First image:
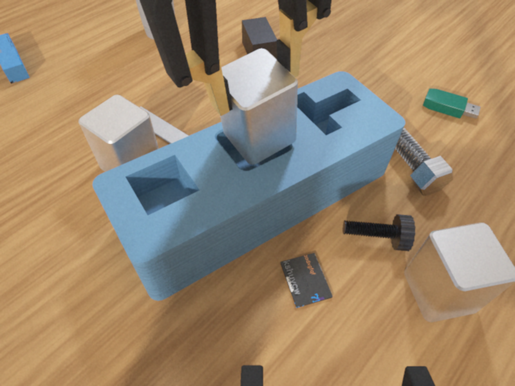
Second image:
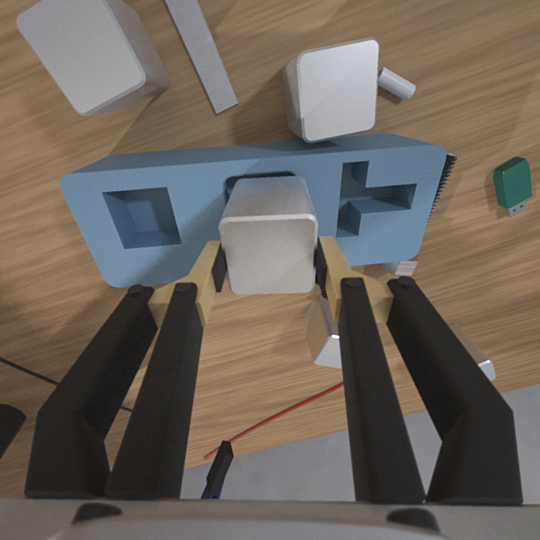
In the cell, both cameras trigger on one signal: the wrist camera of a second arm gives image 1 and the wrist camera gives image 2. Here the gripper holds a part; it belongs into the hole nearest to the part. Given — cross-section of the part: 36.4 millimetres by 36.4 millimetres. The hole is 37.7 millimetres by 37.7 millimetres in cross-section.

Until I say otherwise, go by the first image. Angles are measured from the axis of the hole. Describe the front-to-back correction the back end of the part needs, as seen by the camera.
Leaning away from the camera
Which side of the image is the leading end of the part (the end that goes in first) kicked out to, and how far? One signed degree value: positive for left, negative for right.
-4°
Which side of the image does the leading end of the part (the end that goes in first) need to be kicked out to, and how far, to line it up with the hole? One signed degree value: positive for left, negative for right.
4°
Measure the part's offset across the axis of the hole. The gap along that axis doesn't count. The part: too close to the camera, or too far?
Too far
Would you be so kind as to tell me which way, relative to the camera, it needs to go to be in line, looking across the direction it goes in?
Toward the camera
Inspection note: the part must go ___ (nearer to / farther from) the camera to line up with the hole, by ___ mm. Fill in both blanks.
Nearer to, 2.5 mm
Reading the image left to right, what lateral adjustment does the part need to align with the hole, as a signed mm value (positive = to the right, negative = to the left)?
-4.0 mm
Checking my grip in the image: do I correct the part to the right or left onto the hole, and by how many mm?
Left, 4.0 mm
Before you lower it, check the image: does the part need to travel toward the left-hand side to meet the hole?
Yes
